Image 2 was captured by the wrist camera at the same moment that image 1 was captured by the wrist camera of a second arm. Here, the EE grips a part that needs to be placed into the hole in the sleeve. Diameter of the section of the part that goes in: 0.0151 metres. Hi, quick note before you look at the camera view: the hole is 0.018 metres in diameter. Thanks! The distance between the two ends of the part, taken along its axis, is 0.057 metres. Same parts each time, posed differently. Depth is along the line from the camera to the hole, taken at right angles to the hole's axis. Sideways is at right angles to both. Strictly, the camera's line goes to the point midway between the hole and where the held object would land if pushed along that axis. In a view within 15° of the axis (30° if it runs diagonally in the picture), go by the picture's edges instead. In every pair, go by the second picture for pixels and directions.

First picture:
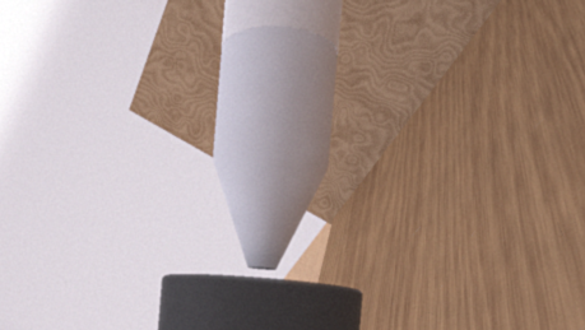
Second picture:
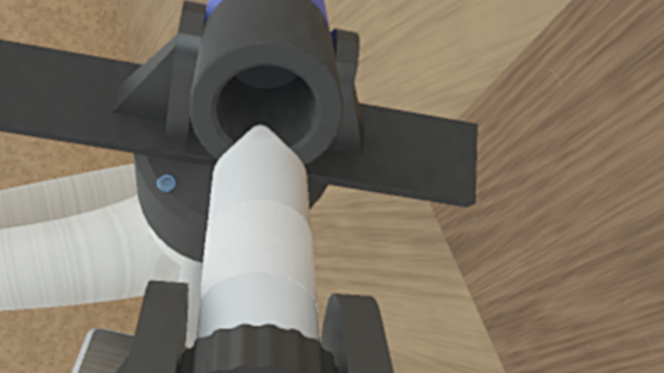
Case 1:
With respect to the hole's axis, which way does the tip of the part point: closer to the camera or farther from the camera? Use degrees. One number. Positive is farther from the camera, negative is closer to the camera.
0

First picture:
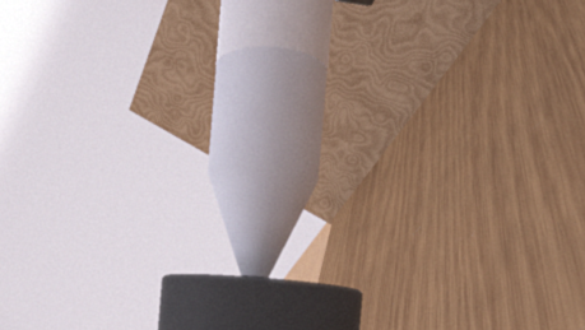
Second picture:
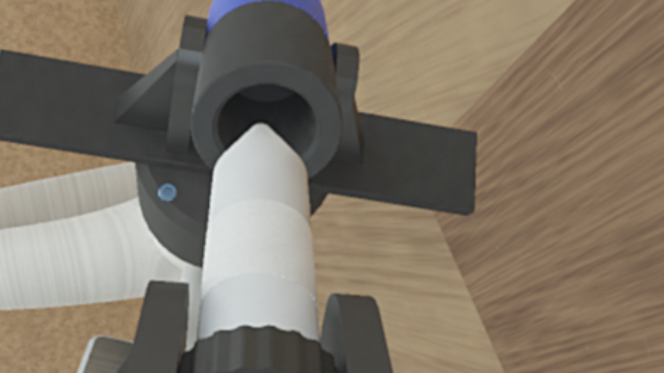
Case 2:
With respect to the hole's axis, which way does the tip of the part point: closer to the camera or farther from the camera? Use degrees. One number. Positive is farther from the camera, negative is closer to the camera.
0

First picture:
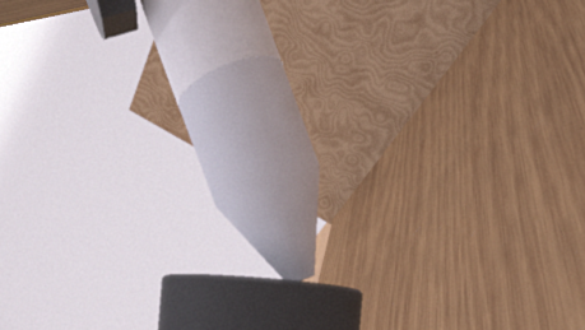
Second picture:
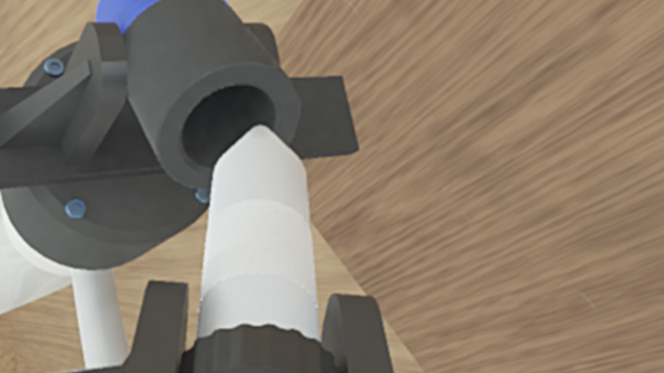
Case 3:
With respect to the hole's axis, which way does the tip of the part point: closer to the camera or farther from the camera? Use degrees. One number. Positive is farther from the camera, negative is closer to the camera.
17

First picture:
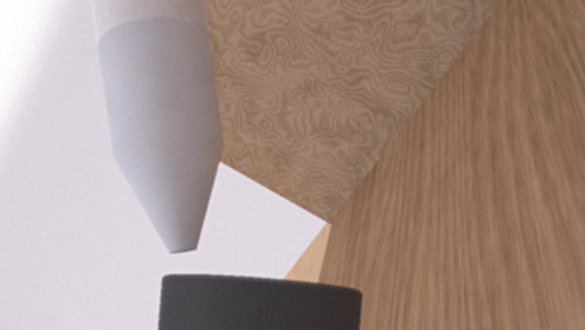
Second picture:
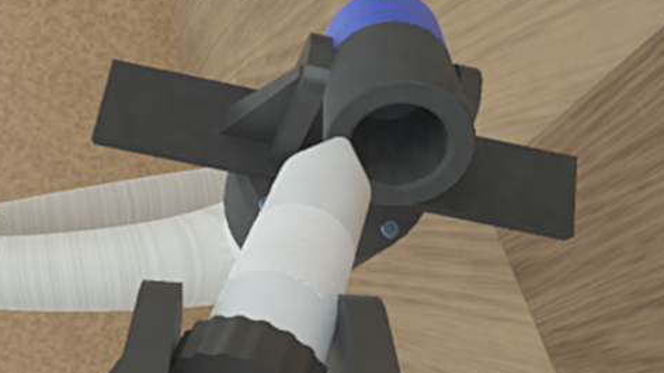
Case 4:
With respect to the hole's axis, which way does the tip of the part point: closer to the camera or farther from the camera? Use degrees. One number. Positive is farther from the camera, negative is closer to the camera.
3

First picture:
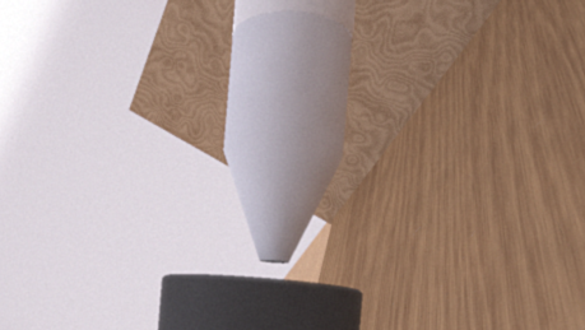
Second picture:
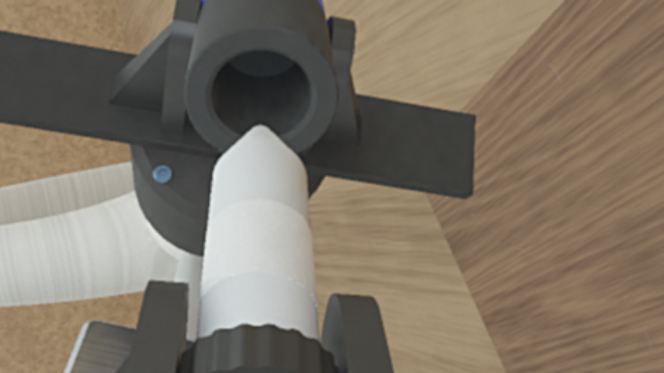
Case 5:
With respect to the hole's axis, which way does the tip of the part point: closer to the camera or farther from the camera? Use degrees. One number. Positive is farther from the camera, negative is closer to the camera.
0
